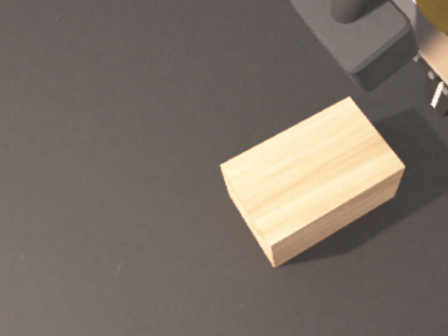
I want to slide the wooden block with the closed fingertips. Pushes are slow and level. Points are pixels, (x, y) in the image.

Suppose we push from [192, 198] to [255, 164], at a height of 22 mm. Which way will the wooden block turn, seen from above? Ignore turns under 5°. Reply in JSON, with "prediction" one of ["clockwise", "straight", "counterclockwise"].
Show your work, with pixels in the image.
In the image, it goes mostly right.
The center of mass is at [312, 181].
The push's line passes above the center of mass.
Pushing right, above the center of mass, turns it clockwise.
Answer: {"prediction": "clockwise"}
